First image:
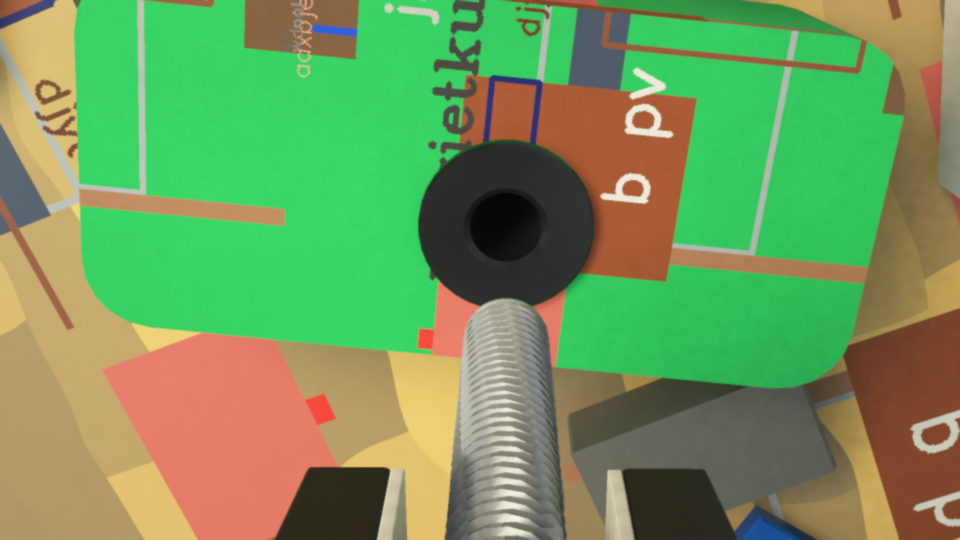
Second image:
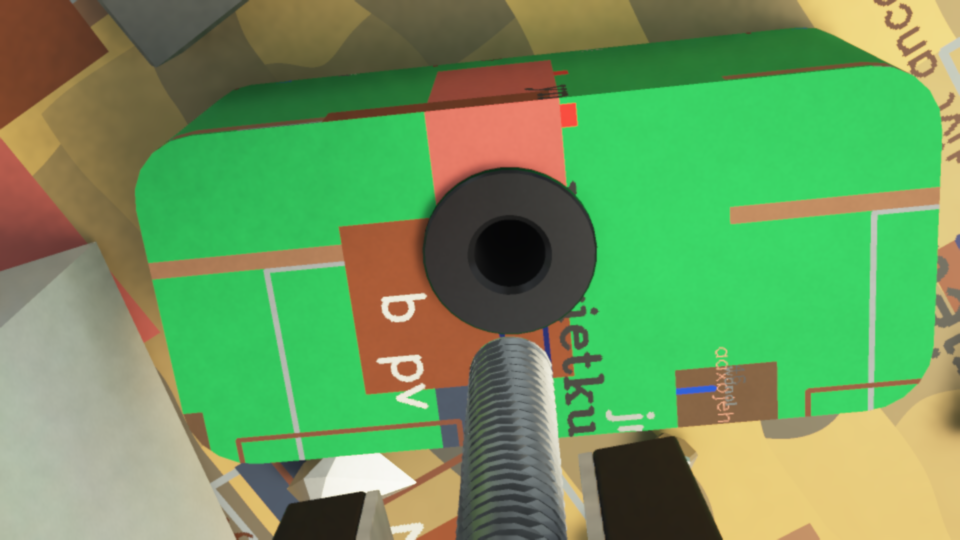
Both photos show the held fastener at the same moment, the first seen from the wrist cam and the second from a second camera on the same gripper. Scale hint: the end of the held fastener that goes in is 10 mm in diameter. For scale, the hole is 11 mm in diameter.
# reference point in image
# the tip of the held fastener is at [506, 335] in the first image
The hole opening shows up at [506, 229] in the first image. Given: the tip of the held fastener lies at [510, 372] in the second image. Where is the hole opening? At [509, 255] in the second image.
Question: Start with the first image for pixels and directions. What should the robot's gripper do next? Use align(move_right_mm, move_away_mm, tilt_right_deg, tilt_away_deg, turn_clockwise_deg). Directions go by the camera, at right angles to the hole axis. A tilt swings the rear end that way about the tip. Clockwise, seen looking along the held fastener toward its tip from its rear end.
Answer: align(-0.1, 0.2, 0, 0, 0)
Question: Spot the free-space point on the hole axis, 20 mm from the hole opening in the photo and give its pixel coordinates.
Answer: [505, 275]
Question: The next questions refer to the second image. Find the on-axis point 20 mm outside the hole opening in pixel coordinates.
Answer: [510, 304]
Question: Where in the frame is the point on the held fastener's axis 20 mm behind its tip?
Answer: [511, 459]
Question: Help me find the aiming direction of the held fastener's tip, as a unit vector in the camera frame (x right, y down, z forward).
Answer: [0.02, -0.35, 0.94]
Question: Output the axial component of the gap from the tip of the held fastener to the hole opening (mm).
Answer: 41
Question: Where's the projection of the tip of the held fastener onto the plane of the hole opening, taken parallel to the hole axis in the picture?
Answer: [509, 256]
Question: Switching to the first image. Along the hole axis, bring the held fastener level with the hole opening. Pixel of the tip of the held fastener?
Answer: [506, 228]
